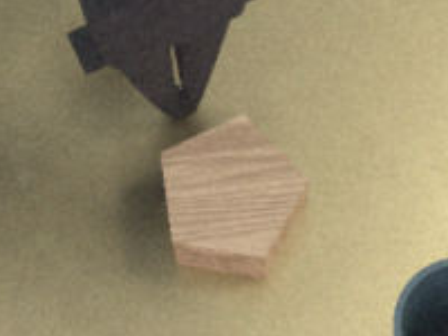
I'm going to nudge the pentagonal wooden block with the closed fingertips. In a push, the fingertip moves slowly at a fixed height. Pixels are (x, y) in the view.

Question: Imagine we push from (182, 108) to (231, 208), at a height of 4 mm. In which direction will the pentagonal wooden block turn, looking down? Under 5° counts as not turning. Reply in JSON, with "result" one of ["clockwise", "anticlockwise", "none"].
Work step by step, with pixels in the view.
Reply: In the view, it goes mostly down.
The center of mass is at (231, 201). Projected to the push's height, it's at (232, 210).
The push's line passes through the center of mass.
Pushing down, through the center of mass, slides it with almost no turn.
Answer: {"result": "none"}
